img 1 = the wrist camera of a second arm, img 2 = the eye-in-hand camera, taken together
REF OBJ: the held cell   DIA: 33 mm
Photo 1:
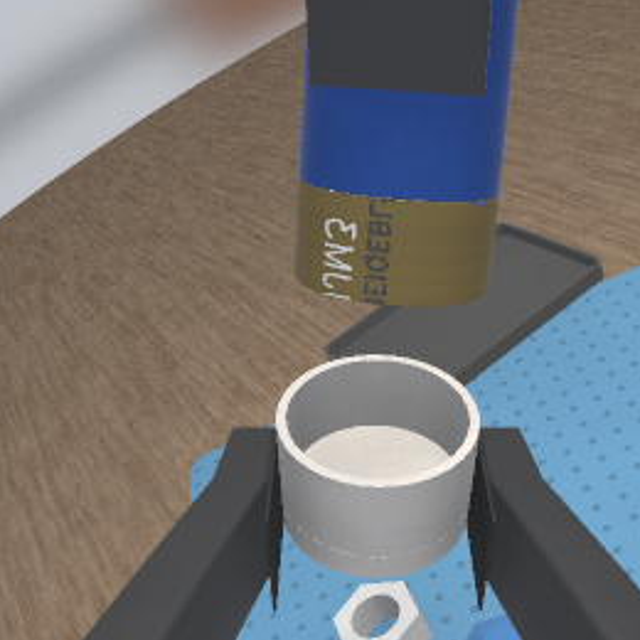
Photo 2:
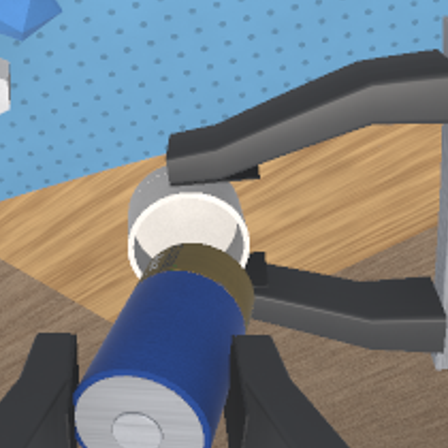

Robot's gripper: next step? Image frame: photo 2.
Swing the held cell's rear end 16 deg right and 4 deg away from the camera, pivoting on its tip. Move the held cell 1.6 mm away from the camera. Then slide it straight in.
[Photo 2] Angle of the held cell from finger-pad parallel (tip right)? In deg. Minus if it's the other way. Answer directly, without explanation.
+16
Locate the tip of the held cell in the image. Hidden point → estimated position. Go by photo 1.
(391, 280)
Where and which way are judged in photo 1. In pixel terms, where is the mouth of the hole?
(378, 414)
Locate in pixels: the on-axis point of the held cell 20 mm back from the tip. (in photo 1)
(400, 164)
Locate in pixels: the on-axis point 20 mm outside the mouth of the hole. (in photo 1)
(380, 329)
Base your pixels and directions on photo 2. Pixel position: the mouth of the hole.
(189, 248)
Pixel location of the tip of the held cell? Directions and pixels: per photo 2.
(197, 294)
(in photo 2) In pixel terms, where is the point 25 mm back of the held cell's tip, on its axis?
(177, 341)
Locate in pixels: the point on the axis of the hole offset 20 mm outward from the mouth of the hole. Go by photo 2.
(193, 280)
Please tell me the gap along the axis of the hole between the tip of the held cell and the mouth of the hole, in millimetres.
30.7 mm
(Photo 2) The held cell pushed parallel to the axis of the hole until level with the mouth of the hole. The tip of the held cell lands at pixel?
(190, 243)
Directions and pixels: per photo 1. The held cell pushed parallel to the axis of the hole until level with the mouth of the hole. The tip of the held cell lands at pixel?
(386, 417)
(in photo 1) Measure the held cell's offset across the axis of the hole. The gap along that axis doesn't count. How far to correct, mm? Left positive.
1.7 mm
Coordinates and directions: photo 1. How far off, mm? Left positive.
-1.7 mm
